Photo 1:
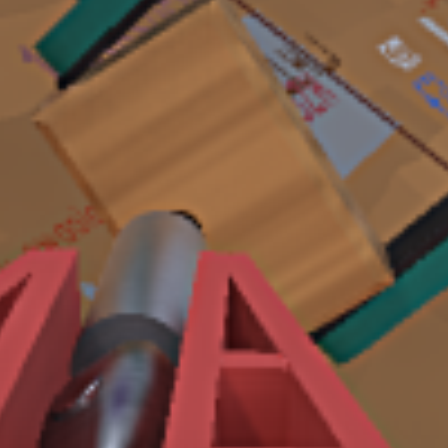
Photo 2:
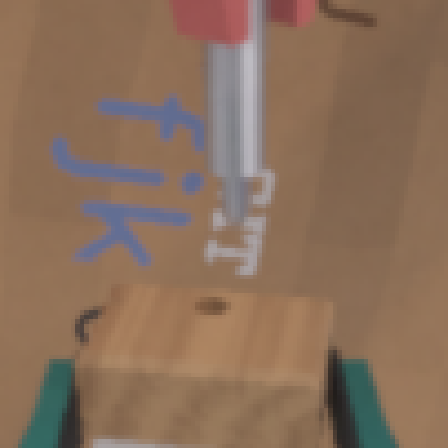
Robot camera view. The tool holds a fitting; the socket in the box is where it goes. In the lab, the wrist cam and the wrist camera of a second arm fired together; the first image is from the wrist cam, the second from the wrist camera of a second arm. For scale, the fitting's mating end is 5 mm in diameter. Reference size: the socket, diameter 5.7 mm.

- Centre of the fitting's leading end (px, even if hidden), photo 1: (168, 229)
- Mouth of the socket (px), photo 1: (177, 234)
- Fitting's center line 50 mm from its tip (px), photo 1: (116, 428)
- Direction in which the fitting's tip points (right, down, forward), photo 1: [0.00, -0.33, 0.94]
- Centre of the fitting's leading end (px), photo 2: (235, 225)
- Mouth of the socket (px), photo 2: (211, 306)
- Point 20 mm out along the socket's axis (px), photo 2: (209, 197)
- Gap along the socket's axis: 17.1 mm
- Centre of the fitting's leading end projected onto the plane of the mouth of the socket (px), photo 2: (235, 318)
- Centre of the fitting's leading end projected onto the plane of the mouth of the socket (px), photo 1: (178, 187)

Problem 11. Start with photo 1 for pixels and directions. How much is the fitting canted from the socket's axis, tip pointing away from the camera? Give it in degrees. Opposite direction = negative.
0

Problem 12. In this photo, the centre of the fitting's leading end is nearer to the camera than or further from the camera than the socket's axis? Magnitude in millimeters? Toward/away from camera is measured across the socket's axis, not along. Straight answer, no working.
Nearer, 5.4 mm

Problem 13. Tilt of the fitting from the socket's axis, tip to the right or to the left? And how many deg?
0 degrees
